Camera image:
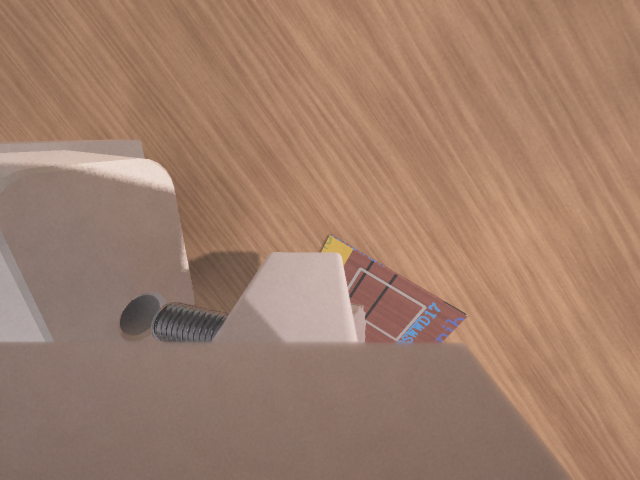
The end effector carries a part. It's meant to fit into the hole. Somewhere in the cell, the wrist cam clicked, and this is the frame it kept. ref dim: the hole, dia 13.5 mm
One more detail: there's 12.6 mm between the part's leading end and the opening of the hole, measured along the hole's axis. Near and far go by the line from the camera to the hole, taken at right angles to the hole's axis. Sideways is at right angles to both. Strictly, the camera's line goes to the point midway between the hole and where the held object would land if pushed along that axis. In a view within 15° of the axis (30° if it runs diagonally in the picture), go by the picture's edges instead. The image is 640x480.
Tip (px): (168, 320)
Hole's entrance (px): (144, 316)
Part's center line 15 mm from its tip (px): (207, 330)
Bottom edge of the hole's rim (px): (131, 336)
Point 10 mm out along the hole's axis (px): (167, 324)
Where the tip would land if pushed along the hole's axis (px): (137, 310)
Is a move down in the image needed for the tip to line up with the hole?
Yes
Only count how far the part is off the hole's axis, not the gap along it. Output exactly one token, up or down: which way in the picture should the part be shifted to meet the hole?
down
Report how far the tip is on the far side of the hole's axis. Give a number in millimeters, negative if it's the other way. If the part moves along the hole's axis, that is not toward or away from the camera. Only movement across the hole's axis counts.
-3.4
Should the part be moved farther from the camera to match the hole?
Yes
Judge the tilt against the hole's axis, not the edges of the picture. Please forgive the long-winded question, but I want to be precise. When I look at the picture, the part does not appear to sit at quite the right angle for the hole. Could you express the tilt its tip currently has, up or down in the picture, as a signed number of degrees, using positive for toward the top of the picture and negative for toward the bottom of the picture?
-4°
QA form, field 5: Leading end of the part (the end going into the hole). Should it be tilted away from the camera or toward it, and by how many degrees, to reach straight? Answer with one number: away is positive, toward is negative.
-3°
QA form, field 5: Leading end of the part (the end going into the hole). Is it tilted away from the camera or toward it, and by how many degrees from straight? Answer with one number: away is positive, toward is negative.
3°
